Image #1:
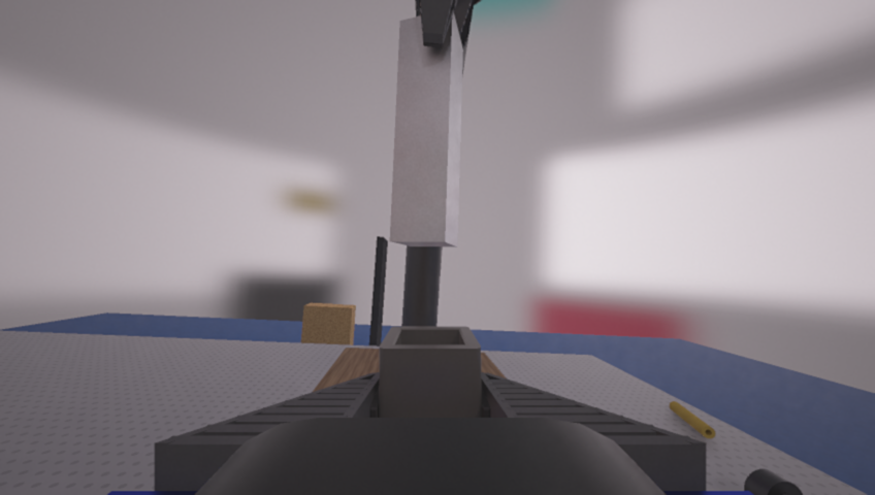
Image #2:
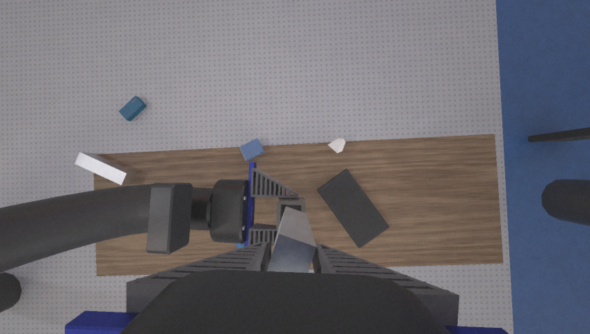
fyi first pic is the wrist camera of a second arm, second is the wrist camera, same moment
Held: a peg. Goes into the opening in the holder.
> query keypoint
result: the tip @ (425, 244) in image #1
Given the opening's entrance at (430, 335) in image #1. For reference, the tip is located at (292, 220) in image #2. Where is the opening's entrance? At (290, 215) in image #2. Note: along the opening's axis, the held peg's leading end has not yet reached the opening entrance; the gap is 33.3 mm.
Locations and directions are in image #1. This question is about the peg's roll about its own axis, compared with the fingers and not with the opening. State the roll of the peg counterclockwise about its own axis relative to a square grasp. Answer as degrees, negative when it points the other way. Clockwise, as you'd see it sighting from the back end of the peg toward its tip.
-17
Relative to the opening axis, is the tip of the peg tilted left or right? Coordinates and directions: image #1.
Left
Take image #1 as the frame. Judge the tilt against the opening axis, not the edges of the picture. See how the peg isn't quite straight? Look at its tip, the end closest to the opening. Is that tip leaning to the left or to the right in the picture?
Left
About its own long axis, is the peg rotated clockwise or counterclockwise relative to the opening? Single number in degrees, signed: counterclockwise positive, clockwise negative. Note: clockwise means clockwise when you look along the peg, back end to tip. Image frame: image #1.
-17
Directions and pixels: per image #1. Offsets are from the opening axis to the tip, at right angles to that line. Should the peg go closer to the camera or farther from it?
Closer
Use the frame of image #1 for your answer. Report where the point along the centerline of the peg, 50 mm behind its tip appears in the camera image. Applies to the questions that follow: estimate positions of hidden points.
(430, 117)
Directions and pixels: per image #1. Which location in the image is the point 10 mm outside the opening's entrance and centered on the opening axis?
(430, 307)
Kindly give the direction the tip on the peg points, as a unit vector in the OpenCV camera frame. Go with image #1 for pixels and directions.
[-0.04, 1.00, -0.08]
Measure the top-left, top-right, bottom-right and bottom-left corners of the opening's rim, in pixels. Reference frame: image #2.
(280, 204), (301, 205), (300, 226), (280, 225)
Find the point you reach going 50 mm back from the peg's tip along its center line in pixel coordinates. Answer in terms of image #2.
(292, 237)
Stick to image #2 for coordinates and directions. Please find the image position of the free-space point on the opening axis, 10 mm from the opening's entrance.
(290, 217)
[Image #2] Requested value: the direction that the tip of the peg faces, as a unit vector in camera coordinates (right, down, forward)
[0.02, 0.04, 1.00]
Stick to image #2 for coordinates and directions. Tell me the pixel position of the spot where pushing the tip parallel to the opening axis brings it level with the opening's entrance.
(293, 213)
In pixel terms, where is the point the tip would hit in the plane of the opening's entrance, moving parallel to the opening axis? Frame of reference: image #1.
(425, 333)
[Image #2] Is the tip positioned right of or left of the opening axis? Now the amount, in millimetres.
Right, 2.7 mm
